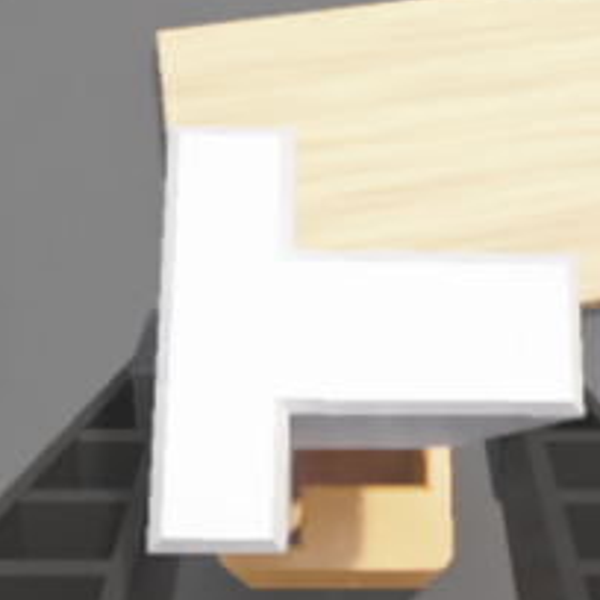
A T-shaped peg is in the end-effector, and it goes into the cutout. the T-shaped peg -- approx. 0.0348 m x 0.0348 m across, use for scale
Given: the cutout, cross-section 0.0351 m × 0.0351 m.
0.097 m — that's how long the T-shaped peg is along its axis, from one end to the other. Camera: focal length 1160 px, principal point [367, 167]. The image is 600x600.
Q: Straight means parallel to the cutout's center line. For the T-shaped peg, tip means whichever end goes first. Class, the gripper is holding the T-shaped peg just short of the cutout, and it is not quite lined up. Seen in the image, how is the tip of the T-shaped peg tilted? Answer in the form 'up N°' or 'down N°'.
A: up 8°

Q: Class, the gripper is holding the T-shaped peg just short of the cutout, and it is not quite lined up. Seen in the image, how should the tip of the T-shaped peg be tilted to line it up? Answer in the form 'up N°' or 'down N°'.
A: down 8°

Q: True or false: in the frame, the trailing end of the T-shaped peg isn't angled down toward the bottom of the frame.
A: False

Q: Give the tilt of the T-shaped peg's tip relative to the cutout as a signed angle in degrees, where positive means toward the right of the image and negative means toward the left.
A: -2°
